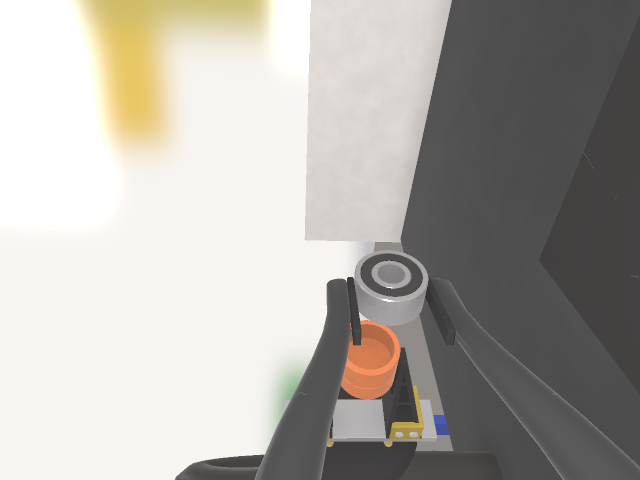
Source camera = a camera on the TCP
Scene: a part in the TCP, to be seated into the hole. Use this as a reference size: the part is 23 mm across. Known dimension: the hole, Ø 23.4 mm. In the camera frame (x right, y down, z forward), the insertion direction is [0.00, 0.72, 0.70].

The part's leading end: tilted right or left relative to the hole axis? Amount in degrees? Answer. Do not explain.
right, 1°
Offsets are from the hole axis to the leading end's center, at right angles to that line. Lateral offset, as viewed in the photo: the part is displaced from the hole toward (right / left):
Right
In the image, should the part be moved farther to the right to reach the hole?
No
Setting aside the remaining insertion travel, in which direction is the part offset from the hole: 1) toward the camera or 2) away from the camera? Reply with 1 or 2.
1
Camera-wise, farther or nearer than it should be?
Nearer
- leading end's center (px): (387,298)
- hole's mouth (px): (368,345)
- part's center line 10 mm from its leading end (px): (390,276)
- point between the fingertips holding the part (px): (387,283)
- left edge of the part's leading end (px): (353,292)
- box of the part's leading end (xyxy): [353, 274, 422, 325]
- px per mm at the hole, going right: 2.2
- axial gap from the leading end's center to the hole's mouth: 55.8 mm
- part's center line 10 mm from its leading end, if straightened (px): (391,278)
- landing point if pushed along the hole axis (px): (373,379)
